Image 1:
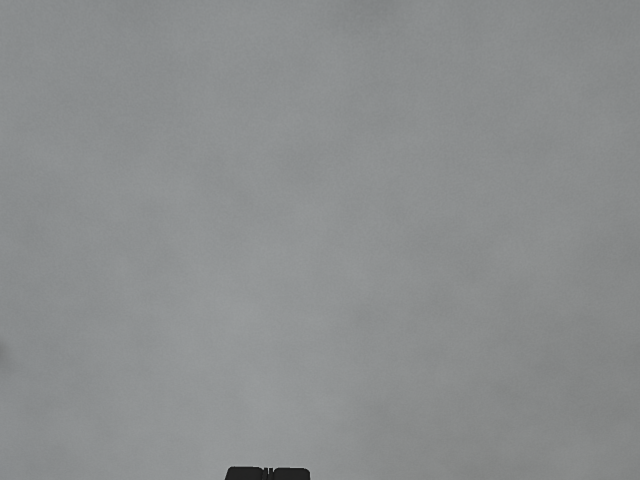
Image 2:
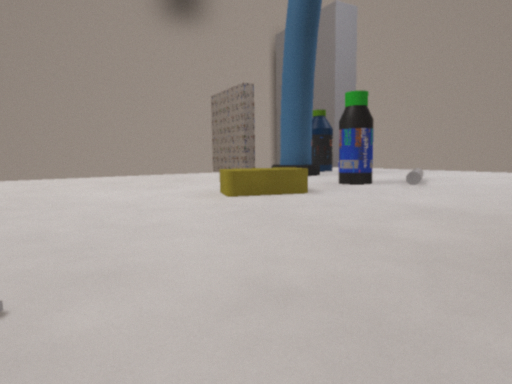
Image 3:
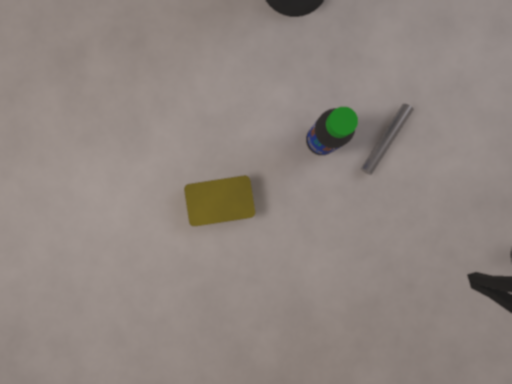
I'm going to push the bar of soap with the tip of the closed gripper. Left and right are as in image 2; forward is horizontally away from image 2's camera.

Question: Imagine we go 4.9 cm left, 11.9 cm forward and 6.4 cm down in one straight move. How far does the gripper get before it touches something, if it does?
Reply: All the way
